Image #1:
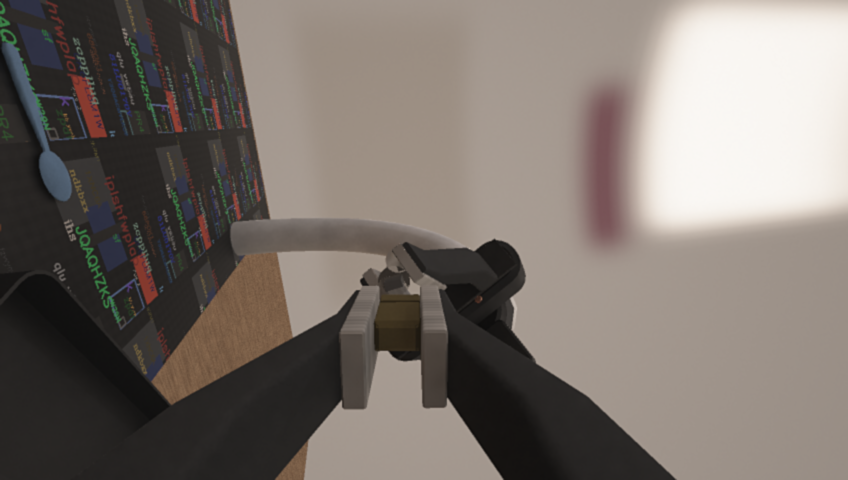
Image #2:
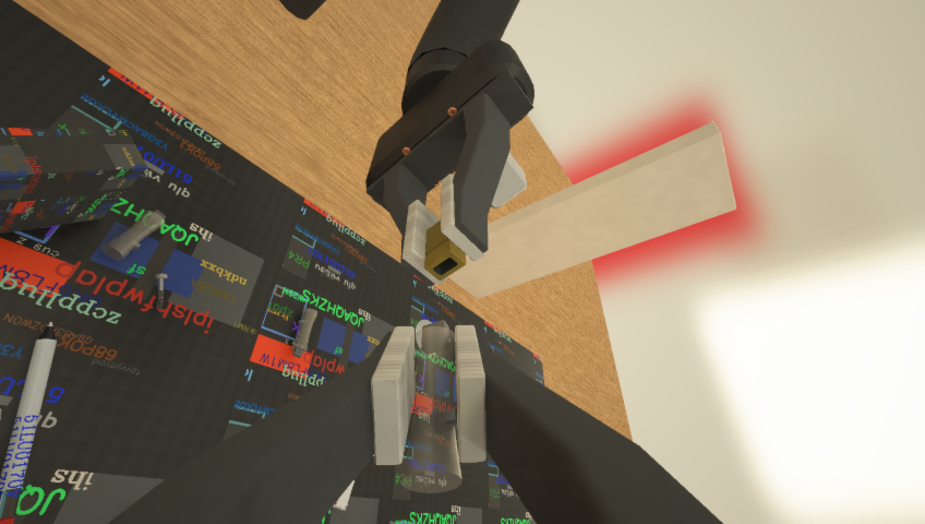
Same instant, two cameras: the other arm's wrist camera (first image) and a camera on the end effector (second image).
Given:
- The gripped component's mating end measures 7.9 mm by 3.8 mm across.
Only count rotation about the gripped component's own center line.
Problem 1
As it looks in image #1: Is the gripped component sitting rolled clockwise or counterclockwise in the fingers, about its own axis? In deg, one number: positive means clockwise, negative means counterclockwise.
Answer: +23
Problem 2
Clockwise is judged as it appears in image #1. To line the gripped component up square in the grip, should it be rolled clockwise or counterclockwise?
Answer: Counterclockwise
